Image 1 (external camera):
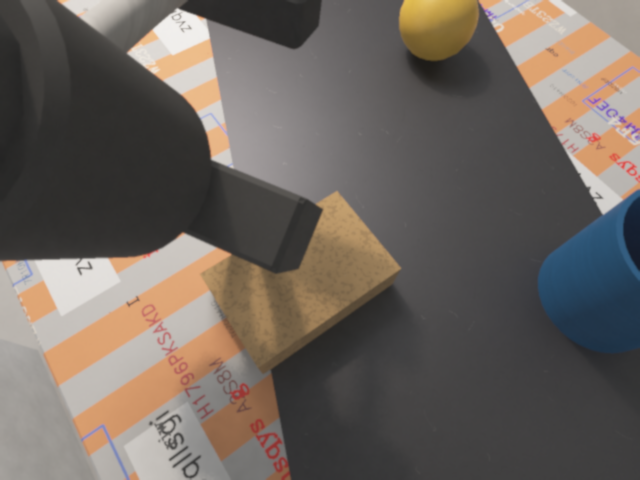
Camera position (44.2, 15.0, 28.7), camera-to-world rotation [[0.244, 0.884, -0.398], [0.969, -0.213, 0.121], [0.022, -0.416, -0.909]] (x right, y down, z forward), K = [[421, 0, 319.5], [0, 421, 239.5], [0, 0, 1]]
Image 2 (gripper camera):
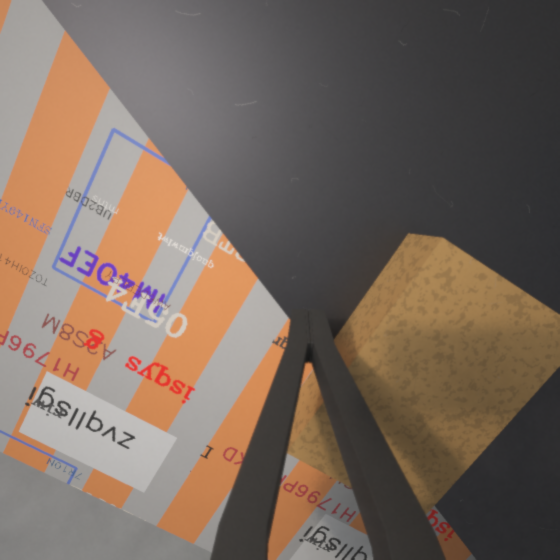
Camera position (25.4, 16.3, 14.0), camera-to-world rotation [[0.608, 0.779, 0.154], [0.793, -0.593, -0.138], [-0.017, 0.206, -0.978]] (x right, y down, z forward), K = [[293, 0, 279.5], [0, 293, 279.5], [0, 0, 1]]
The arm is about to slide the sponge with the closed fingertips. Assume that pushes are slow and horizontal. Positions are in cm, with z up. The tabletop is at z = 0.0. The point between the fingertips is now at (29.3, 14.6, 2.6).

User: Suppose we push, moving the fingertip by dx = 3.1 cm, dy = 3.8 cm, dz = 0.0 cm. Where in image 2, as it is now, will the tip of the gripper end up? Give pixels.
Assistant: (425, 323)

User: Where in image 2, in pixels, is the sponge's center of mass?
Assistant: (413, 377)

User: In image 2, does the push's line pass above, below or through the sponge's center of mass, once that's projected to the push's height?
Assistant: Above it

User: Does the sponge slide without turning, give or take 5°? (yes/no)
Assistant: no
